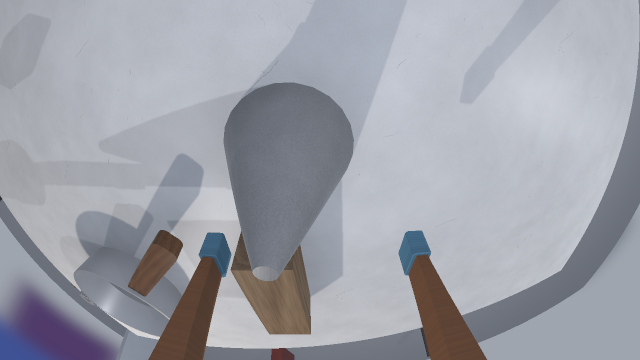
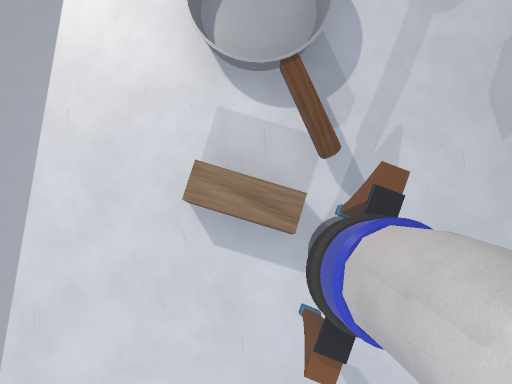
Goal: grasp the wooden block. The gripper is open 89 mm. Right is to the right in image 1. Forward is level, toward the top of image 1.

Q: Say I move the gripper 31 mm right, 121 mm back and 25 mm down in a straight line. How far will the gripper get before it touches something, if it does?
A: About 58 mm
